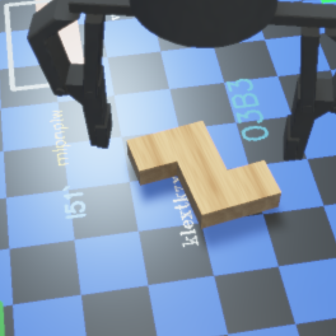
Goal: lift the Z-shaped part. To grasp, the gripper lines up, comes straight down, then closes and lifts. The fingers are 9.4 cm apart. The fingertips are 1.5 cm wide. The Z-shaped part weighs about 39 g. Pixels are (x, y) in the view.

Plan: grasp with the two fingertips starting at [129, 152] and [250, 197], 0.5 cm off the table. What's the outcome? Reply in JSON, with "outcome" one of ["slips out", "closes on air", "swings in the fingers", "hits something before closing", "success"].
{"outcome": "hits something before closing"}
